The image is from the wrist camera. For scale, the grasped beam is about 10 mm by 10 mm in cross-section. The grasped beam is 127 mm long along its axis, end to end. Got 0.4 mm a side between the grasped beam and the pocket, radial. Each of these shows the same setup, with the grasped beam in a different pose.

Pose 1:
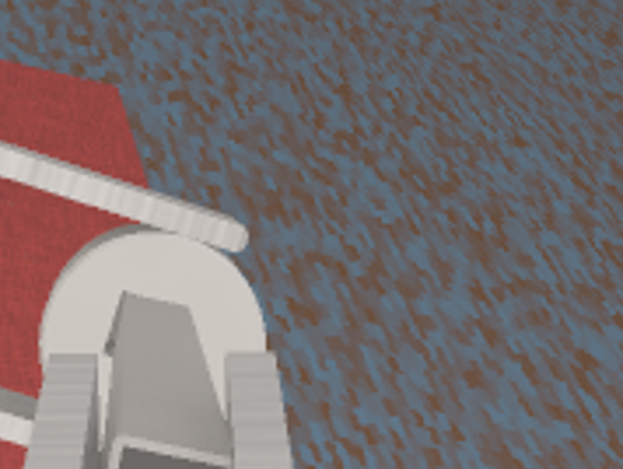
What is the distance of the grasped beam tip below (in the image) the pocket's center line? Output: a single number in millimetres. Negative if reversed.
-2.4
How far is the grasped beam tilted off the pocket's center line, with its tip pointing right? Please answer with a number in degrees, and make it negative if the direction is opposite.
0.6

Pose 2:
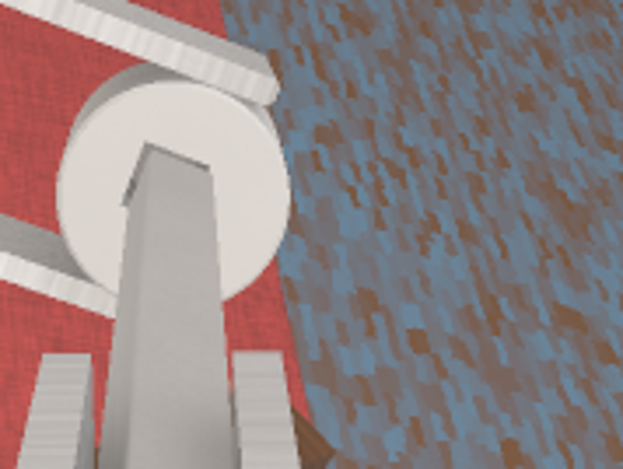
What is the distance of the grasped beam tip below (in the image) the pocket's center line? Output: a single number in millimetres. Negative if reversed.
-2.4
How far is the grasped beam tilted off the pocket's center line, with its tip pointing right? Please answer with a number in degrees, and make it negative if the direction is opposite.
0.0

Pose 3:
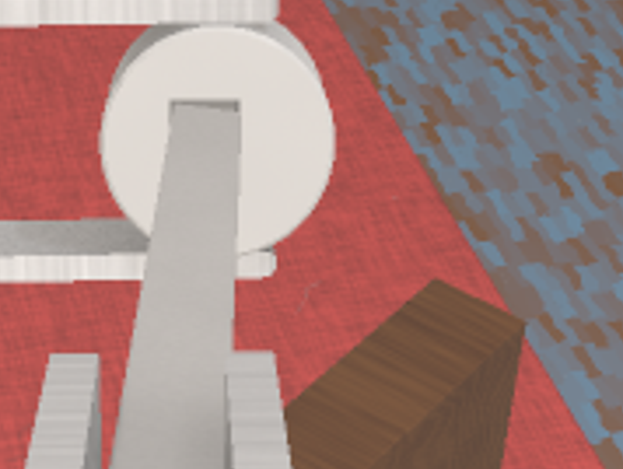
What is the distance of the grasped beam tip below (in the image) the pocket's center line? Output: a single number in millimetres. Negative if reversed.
-3.1
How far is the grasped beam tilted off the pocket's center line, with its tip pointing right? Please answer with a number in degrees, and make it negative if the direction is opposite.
1.8

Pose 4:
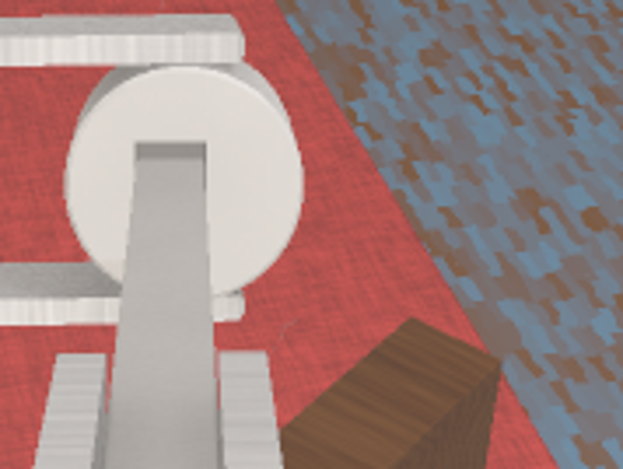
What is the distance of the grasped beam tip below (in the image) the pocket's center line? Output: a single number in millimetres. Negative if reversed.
0.0
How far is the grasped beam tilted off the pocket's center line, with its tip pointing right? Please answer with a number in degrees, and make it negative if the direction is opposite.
0.0

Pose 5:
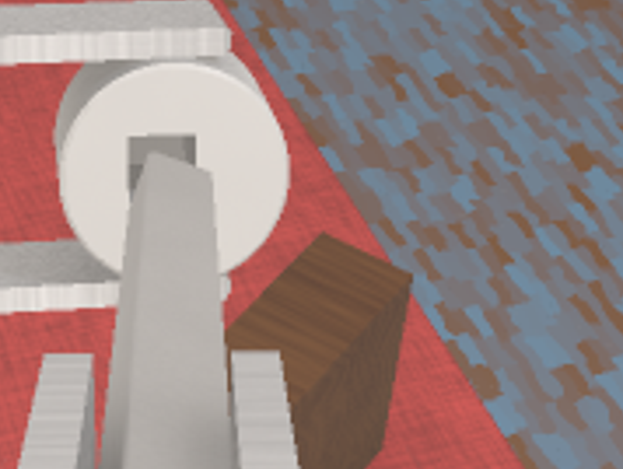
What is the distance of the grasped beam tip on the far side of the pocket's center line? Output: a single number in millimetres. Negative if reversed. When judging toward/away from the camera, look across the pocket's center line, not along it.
-2.3
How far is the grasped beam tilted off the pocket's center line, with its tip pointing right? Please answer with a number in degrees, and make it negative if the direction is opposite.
4.0

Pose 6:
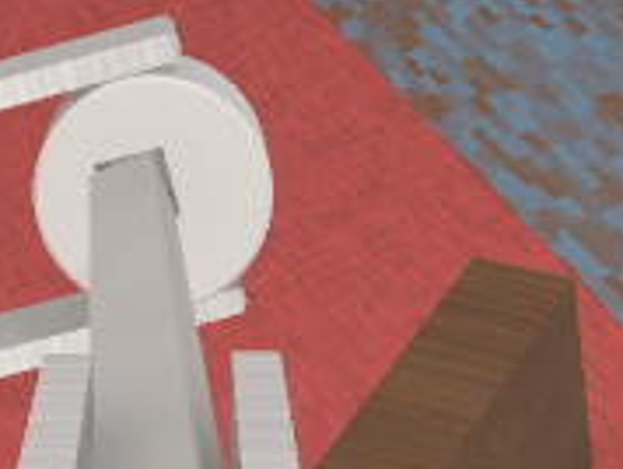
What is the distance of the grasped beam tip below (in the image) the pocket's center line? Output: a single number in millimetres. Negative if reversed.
-1.5
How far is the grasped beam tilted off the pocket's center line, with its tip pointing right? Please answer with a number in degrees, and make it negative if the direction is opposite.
-2.9

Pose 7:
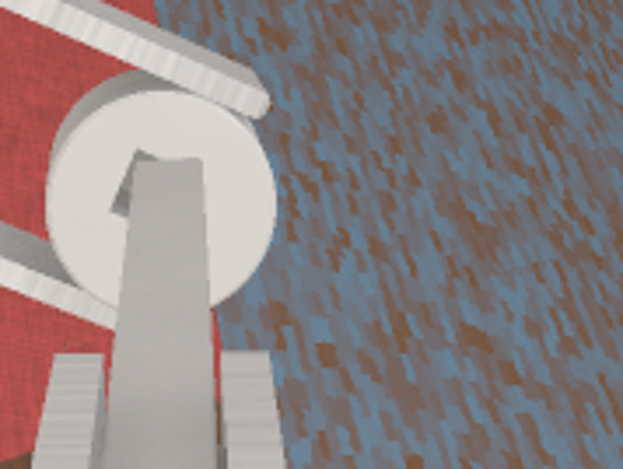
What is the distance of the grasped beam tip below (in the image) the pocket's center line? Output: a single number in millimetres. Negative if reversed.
-4.2
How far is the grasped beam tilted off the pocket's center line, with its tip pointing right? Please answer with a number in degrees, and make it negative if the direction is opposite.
2.5
